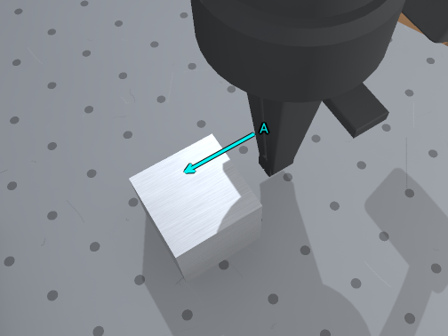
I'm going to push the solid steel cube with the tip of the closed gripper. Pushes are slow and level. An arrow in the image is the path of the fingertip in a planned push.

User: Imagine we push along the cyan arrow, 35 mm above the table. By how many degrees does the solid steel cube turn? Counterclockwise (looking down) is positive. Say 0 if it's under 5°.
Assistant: 32

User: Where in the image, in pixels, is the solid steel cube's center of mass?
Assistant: (199, 210)

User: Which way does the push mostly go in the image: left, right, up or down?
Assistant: left

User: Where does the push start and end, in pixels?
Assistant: From (253, 134) to (185, 171)
